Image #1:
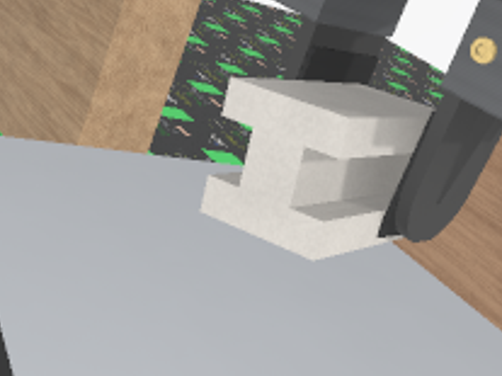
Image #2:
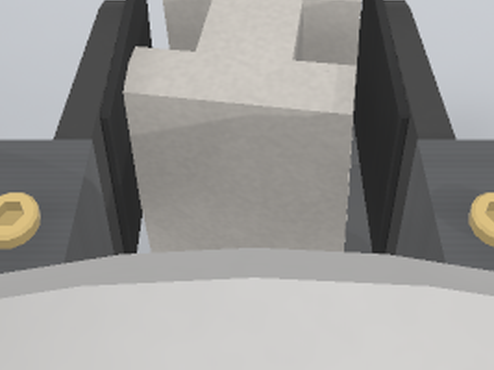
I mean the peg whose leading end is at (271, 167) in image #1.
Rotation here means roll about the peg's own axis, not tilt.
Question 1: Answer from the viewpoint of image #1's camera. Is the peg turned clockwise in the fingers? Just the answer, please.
No

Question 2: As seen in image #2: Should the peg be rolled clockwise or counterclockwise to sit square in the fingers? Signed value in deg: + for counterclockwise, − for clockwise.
9

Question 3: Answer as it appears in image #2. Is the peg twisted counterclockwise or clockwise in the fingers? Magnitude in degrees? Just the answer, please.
Clockwise, 9°
